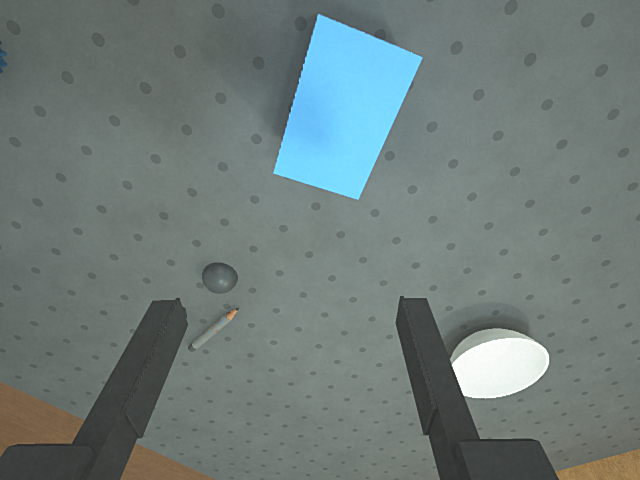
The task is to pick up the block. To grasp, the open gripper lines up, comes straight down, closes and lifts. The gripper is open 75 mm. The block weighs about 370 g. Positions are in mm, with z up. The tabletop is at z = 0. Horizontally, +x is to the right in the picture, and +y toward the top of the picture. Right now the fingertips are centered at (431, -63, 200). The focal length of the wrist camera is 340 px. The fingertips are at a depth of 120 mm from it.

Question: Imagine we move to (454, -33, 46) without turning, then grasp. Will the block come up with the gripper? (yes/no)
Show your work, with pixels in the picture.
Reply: Open fingertips: (281, 113) and (392, 112)
Their height above the table: 46 mm
Way in: clear.
The fingers overlap it by 25 mm from their tips.
Width at the pads: 69 mm
Once gripped, the pads press on it about 20° from head-on.
Weight: about 370 g
Center of mass: (338, 106), 2 mm horizontally from the middle of where it's gripped
The pads can hold that.
Answer: yes
